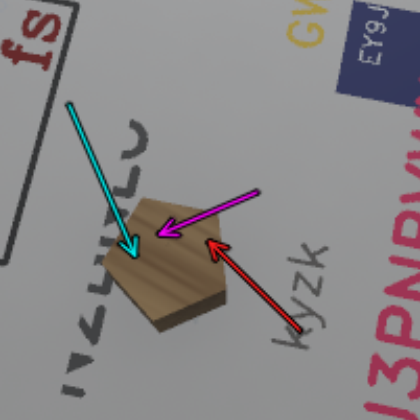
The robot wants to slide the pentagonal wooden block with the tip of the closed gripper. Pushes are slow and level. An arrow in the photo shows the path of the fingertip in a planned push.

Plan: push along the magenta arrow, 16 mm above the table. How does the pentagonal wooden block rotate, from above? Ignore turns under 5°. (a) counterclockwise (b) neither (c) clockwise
a
